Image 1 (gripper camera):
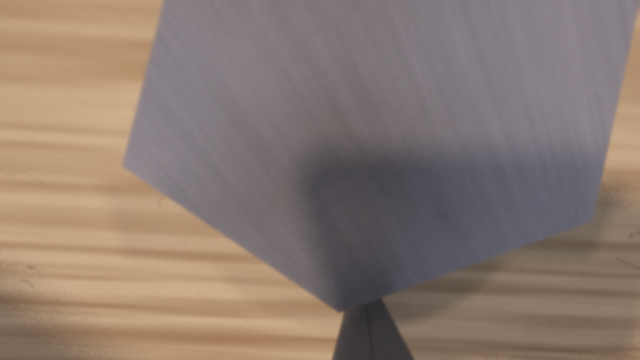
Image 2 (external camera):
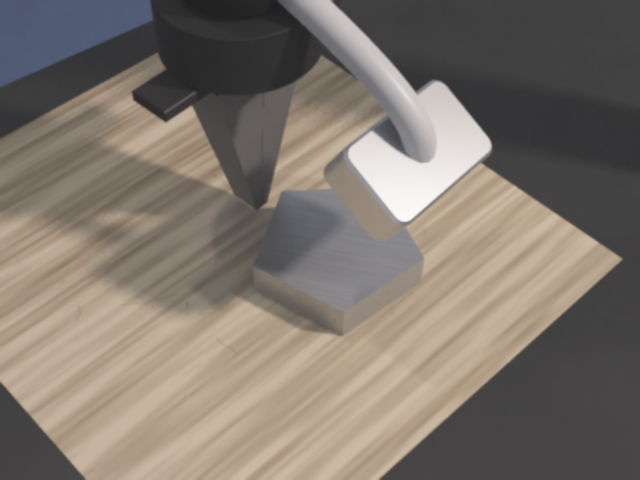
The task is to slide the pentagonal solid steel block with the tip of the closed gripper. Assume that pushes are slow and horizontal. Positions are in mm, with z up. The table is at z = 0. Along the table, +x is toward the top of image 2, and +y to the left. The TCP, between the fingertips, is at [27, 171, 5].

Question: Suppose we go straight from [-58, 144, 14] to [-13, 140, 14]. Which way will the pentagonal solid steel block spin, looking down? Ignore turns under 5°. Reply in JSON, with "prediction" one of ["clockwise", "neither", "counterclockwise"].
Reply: {"prediction": "clockwise"}
